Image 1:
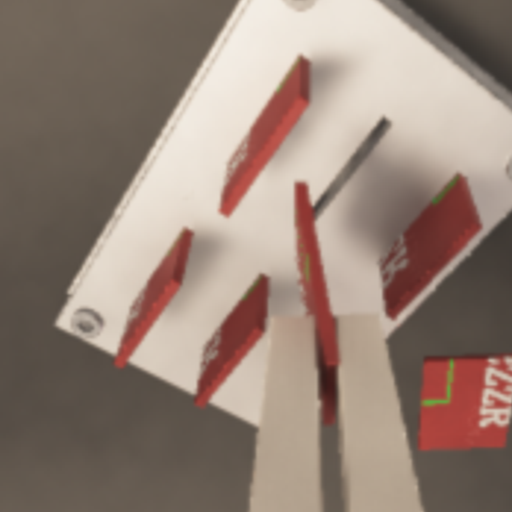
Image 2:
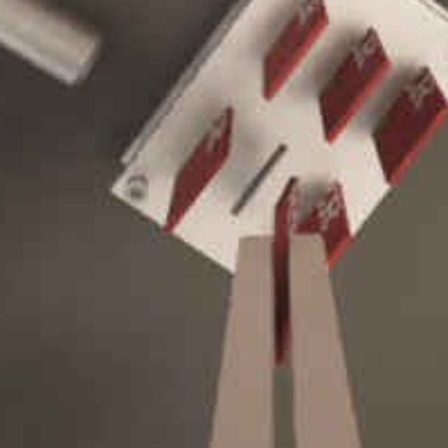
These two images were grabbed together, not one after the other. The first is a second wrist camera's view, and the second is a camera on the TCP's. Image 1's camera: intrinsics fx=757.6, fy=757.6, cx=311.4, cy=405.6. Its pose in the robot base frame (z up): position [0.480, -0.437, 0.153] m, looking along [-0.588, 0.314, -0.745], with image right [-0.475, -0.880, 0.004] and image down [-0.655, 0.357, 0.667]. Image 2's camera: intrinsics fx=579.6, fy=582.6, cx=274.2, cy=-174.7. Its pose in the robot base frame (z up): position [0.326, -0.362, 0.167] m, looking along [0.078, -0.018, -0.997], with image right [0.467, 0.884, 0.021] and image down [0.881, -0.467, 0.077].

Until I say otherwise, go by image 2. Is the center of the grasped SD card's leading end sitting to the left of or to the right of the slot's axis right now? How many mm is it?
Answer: Right, 8.7 mm

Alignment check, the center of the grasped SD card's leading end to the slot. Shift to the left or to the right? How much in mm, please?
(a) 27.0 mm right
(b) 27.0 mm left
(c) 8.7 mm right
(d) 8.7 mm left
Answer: d

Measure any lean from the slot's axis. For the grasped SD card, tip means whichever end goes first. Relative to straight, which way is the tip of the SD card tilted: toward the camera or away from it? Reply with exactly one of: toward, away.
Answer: away

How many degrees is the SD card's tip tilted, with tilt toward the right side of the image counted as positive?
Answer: 8°

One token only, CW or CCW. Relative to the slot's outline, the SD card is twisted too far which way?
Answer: CCW

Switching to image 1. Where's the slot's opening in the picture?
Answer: (347, 171)

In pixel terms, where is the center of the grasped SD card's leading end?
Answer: (300, 226)

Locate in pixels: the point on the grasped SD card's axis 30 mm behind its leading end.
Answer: (329, 385)

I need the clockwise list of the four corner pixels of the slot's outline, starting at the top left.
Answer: (383, 115), (393, 123), (315, 222), (304, 215)

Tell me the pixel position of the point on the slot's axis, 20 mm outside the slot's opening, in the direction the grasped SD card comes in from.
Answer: (352, 222)

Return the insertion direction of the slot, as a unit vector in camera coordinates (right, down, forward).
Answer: [0.00, -0.67, 0.75]

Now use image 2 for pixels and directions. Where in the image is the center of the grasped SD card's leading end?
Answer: (294, 234)

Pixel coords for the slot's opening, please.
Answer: (258, 180)

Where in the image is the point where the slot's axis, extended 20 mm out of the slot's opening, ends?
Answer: (258, 237)

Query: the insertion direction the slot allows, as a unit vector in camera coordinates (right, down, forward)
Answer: [-0.02, -0.08, 1.00]

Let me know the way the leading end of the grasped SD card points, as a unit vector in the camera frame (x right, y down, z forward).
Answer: [0.13, 0.36, 0.92]

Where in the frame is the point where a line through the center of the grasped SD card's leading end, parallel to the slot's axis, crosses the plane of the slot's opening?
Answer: (290, 177)

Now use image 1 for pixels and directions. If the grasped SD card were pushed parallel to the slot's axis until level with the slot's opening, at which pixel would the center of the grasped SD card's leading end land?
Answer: (301, 174)

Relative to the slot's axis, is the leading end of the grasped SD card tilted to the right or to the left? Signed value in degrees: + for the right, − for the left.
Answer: -7

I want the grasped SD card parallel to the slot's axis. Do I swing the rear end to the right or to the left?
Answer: Left
